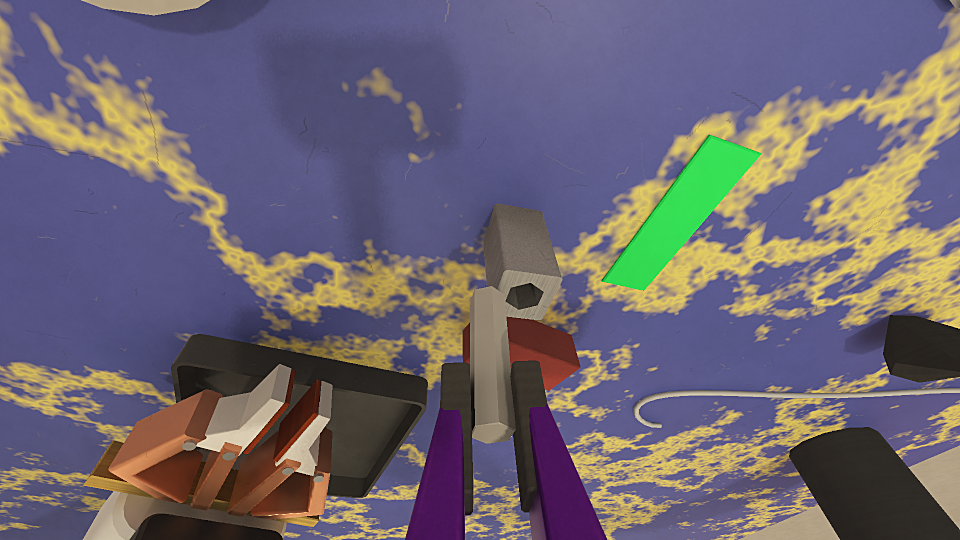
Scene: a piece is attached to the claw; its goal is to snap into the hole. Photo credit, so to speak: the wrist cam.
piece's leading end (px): x=487, y=297
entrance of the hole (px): x=524, y=296
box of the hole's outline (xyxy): [505, 283, 543, 309]
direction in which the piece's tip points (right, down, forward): [-0.01, -0.68, 0.74]
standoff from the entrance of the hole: 3 mm
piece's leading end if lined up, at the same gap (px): x=525, y=302
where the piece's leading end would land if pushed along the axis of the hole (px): x=486, y=291
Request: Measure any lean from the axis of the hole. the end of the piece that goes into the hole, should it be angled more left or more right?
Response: left
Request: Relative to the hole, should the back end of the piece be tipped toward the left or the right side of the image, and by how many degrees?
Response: Toward the right side, 2 degrees
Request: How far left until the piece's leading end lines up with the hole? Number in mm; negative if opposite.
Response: -12
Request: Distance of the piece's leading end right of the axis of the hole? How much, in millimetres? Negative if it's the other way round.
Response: -12
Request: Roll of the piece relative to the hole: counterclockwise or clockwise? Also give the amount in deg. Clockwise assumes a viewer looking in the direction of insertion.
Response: 1° clockwise
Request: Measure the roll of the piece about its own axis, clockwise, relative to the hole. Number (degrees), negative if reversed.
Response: 1
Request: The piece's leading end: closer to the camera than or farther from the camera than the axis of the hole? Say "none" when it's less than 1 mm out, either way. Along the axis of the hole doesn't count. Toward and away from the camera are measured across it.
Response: closer
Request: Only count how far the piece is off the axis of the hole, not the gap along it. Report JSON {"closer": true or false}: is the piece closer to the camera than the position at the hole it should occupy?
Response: {"closer": true}
